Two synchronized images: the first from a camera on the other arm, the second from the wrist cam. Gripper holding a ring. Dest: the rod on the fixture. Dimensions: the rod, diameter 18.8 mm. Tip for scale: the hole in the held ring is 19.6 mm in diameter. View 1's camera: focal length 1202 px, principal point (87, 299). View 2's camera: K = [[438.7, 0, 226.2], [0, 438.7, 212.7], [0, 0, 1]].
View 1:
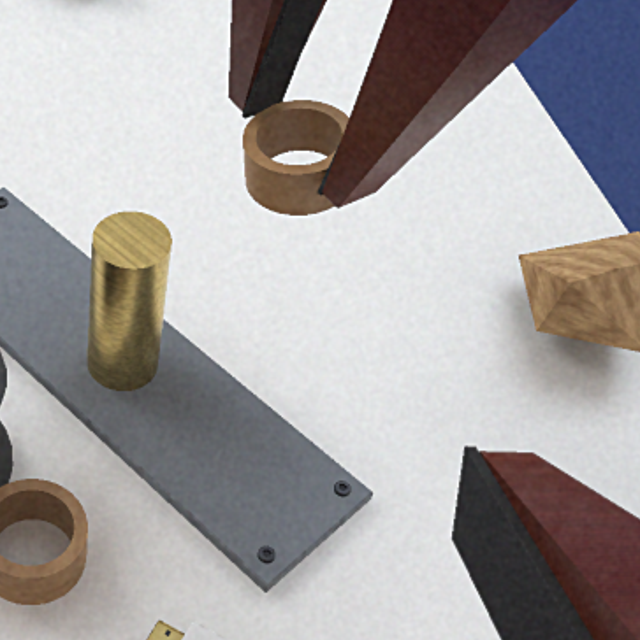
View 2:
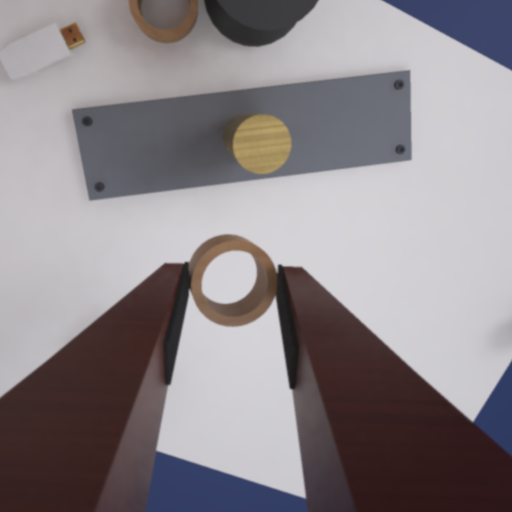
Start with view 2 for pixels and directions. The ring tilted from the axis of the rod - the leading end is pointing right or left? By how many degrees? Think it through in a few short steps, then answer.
Leading end at (226, 273)
10 mm back along its center line: (233, 281)
If it were straight, that would be at (229, 285)
The difference has a component of 3.6 px right
At about 3.34 px/mm, that's 3.6 / 3.34 = 1.1 mm
Its back end leans asin(1.1 / 10) = 6° that way, so its leading end points left
=> Left, 6°
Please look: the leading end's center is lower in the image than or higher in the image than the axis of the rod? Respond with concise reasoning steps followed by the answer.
Leading end at (226, 273), rod at (262, 144)
Gap along the axis ≈ 7.6 mm
Pushed straight on, it lands at (225, 265)
Its miss has a component of 120.3 px down in the image
Scale that way ≈ 2.98 px/mm
Offset = 120.3 / 2.98 = 40.4 mm
=> Lower
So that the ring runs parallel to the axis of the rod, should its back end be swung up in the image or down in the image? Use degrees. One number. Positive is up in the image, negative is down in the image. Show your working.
Leading end at (226, 273)
10 mm back along its center line: (233, 281)
If it were straight, that would be at (229, 285)
The difference has a component of 4.1 px up in the image
At about 3.14 px/mm, that's 4.1 / 3.14 = 1.3 mm
Its back end leans asin(1.3 / 10) = 7° that way, so its leading end points down in the image
=> -7
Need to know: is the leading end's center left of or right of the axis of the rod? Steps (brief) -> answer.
Leading end at (226, 273), rod at (262, 144)
Gap along the axis ≈ 7.6 mm
Pushed straight on, it lands at (225, 265)
Its miss has a component of 35.9 px left
Scale that way ≈ 3.03 px/mm
Offset = 35.9 / 3.03 = 11.8 mm
=> Left
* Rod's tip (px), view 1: (132, 239)
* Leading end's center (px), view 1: (299, 178)
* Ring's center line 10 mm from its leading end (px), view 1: (299, 146)
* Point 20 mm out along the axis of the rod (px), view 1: (136, 176)
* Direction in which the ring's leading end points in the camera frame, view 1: [0.14, 0.66, 0.74]
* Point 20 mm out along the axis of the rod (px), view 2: (273, 149)
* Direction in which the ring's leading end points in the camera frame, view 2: [-0.18, -0.09, 0.98]
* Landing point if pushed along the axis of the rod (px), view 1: (294, 201)
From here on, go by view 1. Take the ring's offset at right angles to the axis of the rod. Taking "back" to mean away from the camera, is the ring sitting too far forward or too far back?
too far back
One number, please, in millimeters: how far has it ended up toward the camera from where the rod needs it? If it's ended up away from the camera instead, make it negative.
-20.5 mm
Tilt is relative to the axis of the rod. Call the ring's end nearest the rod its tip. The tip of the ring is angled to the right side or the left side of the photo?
It is angled to the right side.
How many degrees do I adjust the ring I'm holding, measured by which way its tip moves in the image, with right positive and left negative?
-10°
